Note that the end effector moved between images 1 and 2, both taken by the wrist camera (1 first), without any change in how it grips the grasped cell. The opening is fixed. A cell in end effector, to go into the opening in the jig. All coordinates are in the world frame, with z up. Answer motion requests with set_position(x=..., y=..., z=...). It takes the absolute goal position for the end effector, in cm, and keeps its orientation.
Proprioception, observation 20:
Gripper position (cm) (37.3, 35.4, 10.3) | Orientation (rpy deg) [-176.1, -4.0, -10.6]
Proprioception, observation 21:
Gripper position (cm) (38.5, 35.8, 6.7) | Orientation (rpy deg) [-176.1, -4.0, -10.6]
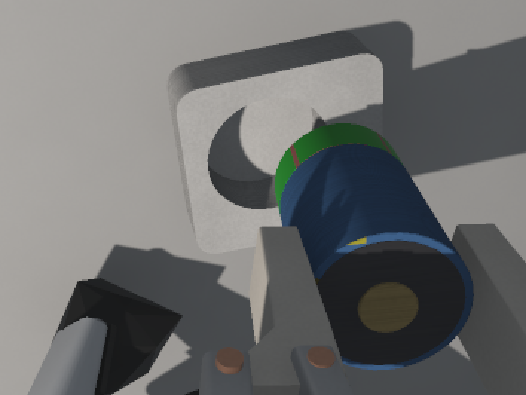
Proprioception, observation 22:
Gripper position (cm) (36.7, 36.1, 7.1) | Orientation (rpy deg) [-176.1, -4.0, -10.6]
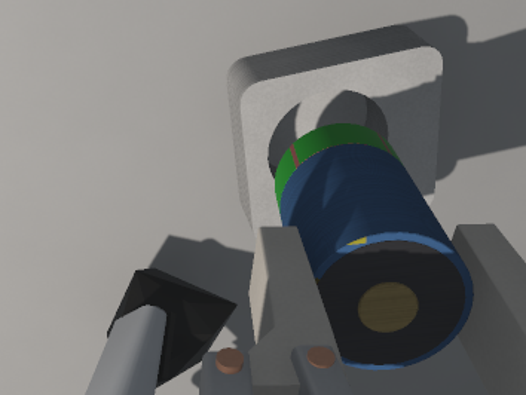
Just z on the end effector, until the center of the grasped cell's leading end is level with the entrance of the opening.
set_position(x=36.7, y=36.1, z=6.2)
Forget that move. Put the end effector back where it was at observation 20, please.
set_position(x=37.3, y=35.4, z=10.3)
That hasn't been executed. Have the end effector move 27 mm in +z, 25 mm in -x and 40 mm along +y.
set_position(x=34.2, y=40.1, z=9.8)
